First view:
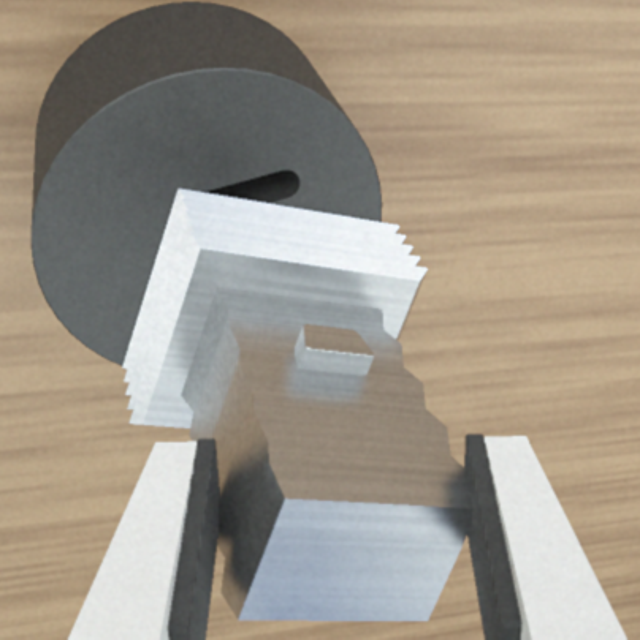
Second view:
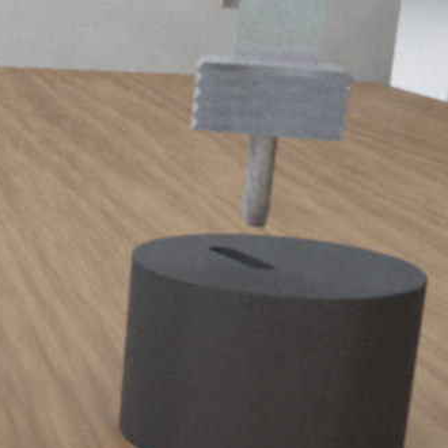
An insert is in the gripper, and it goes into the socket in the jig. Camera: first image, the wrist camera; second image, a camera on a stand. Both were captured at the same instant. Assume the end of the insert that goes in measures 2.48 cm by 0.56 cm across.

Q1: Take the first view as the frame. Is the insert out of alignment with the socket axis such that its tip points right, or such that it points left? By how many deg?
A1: 0.6 deg left
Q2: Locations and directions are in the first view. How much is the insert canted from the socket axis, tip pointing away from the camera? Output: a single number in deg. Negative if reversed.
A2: -1.3
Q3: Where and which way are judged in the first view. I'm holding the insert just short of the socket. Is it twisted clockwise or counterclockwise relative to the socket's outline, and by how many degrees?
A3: Clockwise, 28.8 degrees.
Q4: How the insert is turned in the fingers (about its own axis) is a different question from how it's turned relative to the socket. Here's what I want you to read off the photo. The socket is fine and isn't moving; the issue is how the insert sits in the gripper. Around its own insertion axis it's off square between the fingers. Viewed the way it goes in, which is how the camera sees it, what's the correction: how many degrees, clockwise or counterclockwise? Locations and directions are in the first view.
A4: 20.4 degrees counterclockwise
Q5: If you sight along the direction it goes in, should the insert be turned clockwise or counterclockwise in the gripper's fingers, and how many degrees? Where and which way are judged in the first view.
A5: Counterclockwise, 20.4 degrees
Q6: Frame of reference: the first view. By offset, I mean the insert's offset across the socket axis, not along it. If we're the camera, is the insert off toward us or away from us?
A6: away from us
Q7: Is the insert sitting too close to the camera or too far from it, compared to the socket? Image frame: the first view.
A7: Too far
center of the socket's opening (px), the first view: (237, 197)
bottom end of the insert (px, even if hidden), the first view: (238, 229)
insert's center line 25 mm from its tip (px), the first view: (266, 306)
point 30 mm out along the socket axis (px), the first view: (267, 280)
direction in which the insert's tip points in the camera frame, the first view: [-0.26, -0.37, 0.89]
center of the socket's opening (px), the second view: (241, 257)
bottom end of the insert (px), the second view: (254, 220)
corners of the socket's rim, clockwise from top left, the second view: (204, 247), (227, 246), (280, 268), (256, 269)
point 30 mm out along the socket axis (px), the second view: (254, 132)
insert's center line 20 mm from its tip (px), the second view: (263, 136)
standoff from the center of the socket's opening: 9.4 mm
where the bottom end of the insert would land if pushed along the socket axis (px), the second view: (250, 259)
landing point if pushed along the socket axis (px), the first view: (230, 205)
